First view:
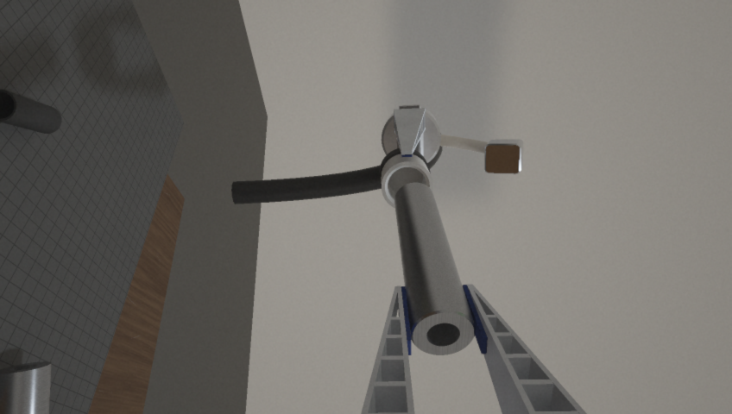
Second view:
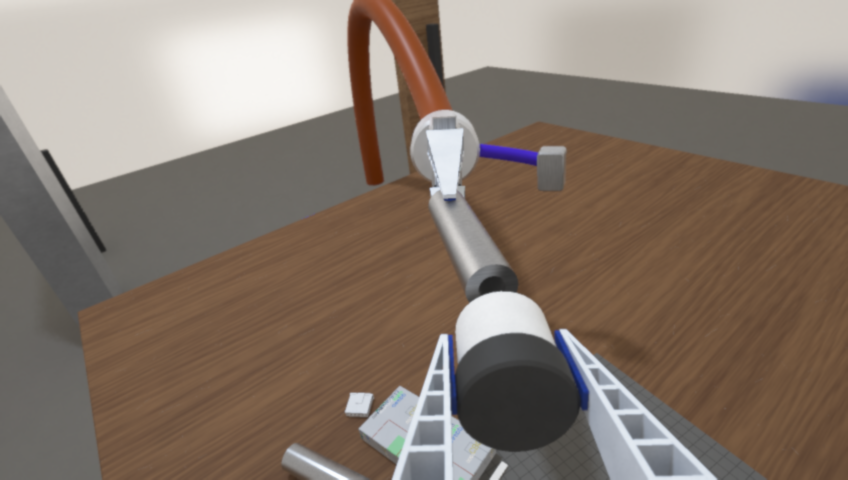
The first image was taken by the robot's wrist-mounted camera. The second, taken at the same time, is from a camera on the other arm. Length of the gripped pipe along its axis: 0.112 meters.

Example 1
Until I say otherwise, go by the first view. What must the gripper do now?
Tilt the gripped pipe's back end 10 deg toward the viewer, pivoting on its tip. Shift the gripped pipe 2 mm to the left. Then slide it straight in.
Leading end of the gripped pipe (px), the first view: (414, 200)
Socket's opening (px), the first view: (407, 186)
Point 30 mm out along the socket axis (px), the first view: (410, 200)
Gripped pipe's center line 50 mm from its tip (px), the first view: (423, 244)
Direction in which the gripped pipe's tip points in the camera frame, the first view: [0.01, -0.50, 0.86]
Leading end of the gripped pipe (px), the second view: (492, 288)
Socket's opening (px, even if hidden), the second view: (500, 330)
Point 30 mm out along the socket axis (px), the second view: (492, 292)
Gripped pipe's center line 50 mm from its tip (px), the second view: (467, 243)
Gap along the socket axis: 30 mm
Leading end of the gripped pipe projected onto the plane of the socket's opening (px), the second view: (500, 325)
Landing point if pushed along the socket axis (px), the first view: (410, 186)
